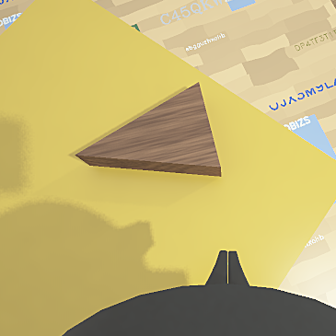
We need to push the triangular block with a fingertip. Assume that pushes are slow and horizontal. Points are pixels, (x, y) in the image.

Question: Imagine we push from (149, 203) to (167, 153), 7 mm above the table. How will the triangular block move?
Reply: It slides along with almost no turn.
